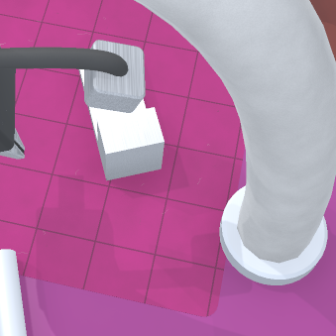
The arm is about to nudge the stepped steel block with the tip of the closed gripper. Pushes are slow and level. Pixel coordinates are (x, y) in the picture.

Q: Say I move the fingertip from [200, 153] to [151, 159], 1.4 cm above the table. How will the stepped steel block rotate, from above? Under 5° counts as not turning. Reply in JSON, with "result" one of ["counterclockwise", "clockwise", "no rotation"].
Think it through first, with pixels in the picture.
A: In the picture, it goes mostly left.
The center of mass is at [124, 128].
The push's line passes below the center of mass.
Pushing left, below the center of mass, turns it clockwise.
Answer: {"result": "clockwise"}
